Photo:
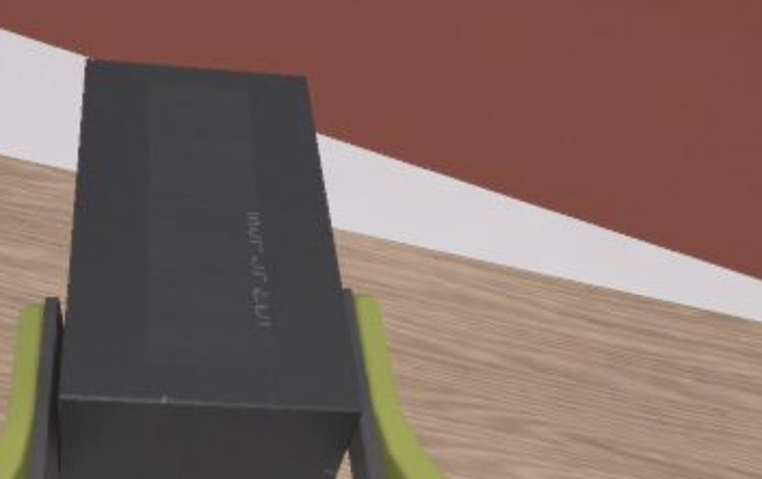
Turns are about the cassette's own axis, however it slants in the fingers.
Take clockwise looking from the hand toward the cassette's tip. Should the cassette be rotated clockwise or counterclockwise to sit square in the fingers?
Counterclockwise

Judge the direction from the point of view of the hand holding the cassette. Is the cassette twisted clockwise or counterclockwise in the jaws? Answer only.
Clockwise

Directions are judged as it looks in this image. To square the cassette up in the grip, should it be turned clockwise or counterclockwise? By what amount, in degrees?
7° counterclockwise
